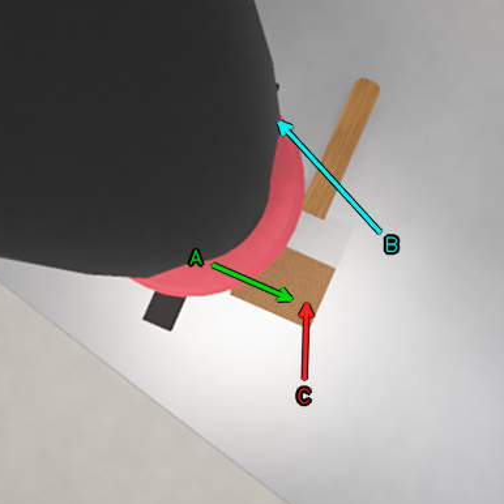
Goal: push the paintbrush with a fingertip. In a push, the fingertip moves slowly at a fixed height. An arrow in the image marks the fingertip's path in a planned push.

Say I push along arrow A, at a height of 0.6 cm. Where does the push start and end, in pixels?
From (213, 265) to (290, 298)

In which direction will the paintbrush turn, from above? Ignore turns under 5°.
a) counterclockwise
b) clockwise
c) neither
a
